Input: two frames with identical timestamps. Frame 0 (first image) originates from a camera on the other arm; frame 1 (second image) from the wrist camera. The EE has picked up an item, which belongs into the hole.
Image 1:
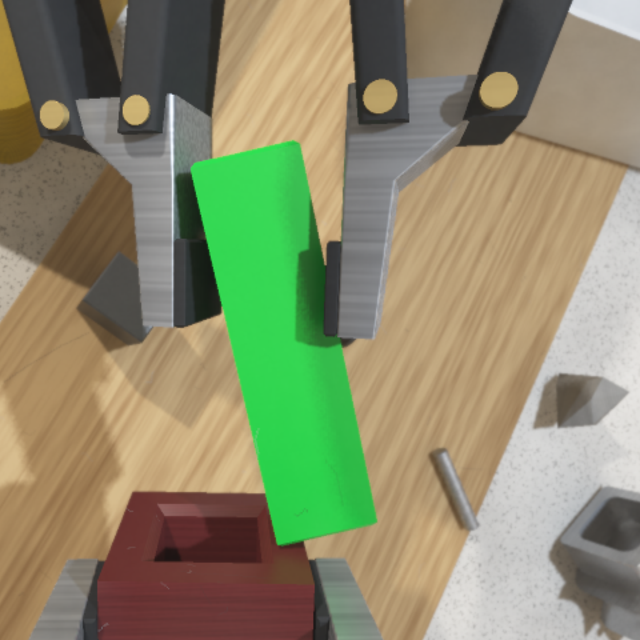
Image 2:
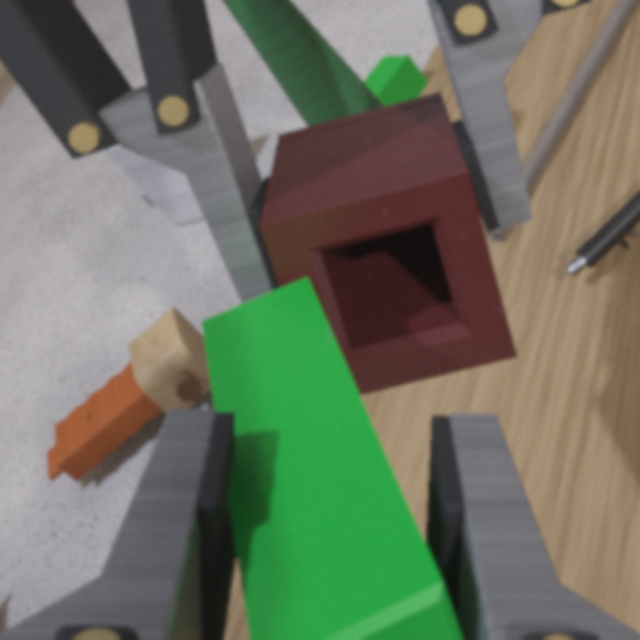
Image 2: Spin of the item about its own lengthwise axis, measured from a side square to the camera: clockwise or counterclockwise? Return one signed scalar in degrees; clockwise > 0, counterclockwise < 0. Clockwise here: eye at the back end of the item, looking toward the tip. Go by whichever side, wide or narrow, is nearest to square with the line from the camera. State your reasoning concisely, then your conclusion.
Across its tip, its midline runs from [224, 363] to [318, 324]
Square to the camera, that would run from [223, 361] to [319, 326]
So it's rolled about 4° counterclockwise
Answer: -4

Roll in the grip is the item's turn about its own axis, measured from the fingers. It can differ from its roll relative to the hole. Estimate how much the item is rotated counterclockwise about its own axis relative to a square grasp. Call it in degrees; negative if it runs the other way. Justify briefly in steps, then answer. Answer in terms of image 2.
Across its tip, its midline runs from [224, 363] to [318, 324]
Square in the fingers, that would run from [221, 348] to [321, 339]
So it's rolled about 19° counterclockwise
Answer: +19

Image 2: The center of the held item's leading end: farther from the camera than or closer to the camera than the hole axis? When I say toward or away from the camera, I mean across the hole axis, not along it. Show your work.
Image 2: tip at [272, 343], hole at [391, 293]
Image 1: tip at [319, 514], hole at [209, 530]
Let g be the gap along the axis, d the offset away from image 2's camera, and s the offset to the right in image 2
s ≈ -18.7 mm
In image 2 it looks 6.1 mm out along the axis: 0.5 g + 0.86 d + 0.11 s = 6.1
In image 1 it looks 2.9 mm out along the axis: 0.89 g + 0.43 d + 0.15 s = 2.9
Solving: g = 2.5 mm, d = 8.0 mm
Answer: Farther

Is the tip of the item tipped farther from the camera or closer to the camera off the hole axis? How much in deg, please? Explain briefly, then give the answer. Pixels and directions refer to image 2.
If it were straight, the item would be seen about 33° from end-on
It's seen about 29° from end-on
Its back end leans 33 - 29 = 4° closer to the camera, so its tip points farther from the camera
Answer: 4° farther

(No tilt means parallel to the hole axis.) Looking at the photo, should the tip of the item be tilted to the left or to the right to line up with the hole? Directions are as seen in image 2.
To the right.

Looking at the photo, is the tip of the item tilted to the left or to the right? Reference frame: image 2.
To the left.
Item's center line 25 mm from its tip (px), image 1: [291, 386]
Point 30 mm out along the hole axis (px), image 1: [211, 369]
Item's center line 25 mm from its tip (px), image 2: [300, 436]
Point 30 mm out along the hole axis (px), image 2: [403, 416]
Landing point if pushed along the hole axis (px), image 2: [273, 334]
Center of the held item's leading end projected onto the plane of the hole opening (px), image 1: [318, 527]
